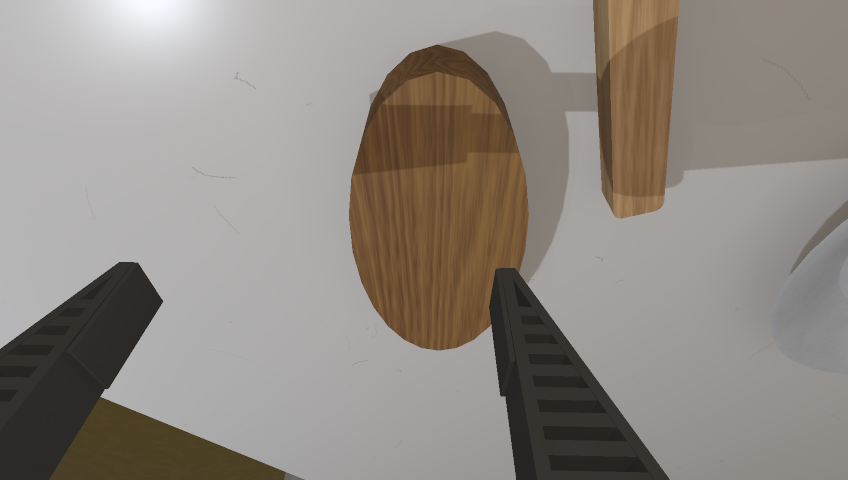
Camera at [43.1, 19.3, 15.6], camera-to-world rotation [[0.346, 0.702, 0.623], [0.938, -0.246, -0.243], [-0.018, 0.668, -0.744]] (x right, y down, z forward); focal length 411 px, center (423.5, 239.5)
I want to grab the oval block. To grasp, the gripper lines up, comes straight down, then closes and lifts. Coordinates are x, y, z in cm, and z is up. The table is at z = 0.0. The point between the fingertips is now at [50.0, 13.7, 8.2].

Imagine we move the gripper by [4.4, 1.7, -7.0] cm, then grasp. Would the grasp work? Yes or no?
Yes

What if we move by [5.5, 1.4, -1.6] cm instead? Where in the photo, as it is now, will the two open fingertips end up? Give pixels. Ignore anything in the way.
[311, 334] and [558, 339]

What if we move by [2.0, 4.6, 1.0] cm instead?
[327, 322] and [690, 328]

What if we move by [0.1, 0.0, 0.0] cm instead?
[154, 284] and [492, 289]

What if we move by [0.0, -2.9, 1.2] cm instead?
[45, 338] and [390, 344]
